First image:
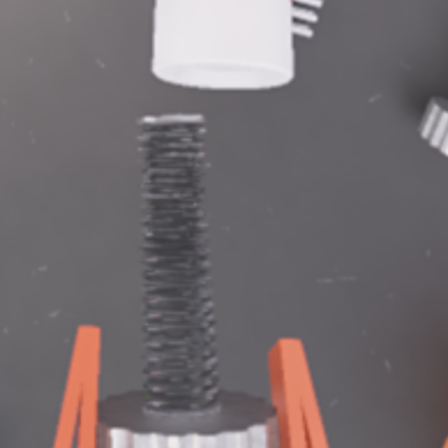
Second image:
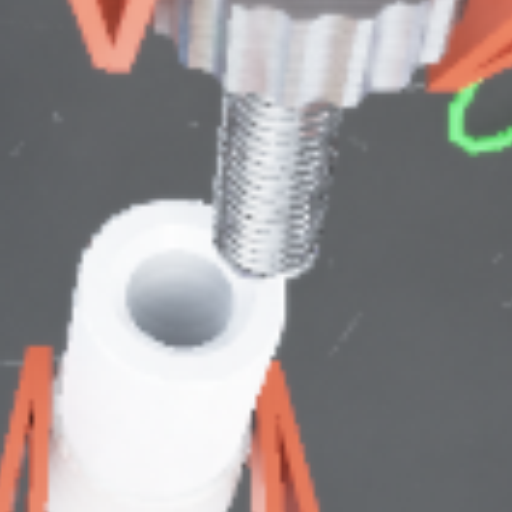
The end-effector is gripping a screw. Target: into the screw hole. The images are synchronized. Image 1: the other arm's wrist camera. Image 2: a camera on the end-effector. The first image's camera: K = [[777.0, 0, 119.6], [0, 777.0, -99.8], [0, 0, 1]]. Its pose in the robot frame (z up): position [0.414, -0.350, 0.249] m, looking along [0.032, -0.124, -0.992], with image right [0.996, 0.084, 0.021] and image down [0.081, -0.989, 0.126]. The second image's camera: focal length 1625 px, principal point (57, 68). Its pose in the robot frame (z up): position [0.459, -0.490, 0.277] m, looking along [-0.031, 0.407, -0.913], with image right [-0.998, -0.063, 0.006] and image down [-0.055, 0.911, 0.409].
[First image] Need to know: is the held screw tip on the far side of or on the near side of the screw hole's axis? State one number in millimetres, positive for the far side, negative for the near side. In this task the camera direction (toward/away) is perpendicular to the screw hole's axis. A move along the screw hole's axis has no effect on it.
1.6
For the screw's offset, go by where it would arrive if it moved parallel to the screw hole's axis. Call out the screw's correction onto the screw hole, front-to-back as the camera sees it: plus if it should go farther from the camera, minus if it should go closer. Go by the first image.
-1.6 mm
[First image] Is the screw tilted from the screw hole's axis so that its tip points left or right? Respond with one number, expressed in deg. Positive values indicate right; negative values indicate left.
-4
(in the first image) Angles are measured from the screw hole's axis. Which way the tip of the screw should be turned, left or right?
It should be turned to the right.
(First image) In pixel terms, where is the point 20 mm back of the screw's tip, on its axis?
(175, 246)
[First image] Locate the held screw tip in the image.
(170, 117)
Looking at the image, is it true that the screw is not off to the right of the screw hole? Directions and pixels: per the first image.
Yes
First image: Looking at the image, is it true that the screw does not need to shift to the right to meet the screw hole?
No
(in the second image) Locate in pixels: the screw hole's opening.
(182, 289)
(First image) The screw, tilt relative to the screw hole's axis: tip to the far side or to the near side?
near side
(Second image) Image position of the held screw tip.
(264, 238)
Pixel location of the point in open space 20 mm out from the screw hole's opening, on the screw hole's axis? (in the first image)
(220, 201)
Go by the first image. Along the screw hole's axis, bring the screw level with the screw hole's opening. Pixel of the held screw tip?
(172, 75)
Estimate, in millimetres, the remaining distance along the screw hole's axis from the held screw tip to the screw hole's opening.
7.1 mm
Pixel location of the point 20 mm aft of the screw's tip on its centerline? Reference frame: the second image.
(279, 129)
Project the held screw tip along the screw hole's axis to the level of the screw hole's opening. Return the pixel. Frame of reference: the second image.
(254, 270)
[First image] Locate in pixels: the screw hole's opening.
(222, 76)
